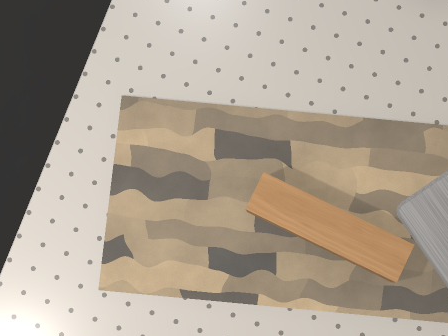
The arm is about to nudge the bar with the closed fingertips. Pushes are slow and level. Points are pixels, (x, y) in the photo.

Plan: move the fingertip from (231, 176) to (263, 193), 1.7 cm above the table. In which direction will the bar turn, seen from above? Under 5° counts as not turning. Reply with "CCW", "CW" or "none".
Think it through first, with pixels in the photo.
In the photo, it goes mostly right.
The center of mass is at (328, 228).
The push's line passes through the center of mass.
Pushing right, through the center of mass, slides it with almost no turn.
Answer: none
